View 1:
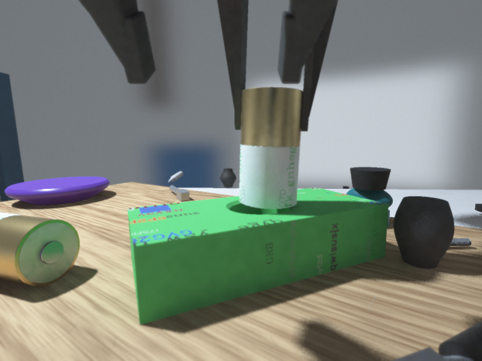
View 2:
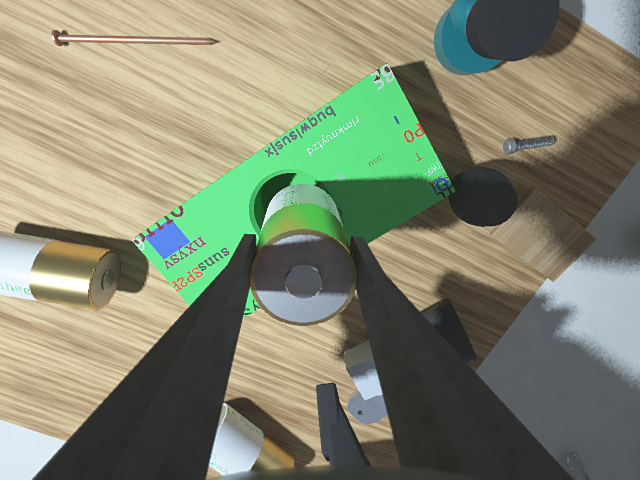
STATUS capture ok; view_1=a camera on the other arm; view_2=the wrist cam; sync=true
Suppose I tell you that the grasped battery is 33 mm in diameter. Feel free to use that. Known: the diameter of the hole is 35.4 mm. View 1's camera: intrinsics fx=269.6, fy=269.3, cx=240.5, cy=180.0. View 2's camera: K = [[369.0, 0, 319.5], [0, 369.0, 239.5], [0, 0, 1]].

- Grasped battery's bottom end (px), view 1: x=267, y=201
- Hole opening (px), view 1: x=259, y=205
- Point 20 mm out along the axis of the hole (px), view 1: x=258, y=172
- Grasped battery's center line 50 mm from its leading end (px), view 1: x=271, y=112
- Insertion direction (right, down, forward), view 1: [0.02, 0.99, 0.15]
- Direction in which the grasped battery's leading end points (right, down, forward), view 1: [-0.02, 0.98, 0.18]
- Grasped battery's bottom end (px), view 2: x=302, y=219
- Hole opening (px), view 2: x=291, y=211
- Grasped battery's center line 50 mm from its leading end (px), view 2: x=303, y=265
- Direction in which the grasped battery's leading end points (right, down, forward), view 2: [-0.05, -0.36, 0.93]
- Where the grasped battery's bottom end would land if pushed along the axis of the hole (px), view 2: x=302, y=217
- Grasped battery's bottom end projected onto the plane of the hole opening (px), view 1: x=267, y=206
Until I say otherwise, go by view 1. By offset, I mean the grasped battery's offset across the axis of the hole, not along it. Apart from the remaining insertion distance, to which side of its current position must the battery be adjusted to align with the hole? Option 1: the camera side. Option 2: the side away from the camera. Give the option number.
2
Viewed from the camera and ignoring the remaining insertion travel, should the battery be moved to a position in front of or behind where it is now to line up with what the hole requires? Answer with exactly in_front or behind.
behind
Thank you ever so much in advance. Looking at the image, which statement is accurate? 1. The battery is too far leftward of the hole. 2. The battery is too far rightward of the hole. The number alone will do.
2
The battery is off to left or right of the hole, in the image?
Right
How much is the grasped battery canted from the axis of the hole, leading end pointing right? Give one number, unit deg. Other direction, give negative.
-2
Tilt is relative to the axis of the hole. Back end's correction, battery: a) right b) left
b
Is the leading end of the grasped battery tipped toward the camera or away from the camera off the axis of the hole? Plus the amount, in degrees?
Away, 2°
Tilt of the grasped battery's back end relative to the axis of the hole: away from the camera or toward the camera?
Toward
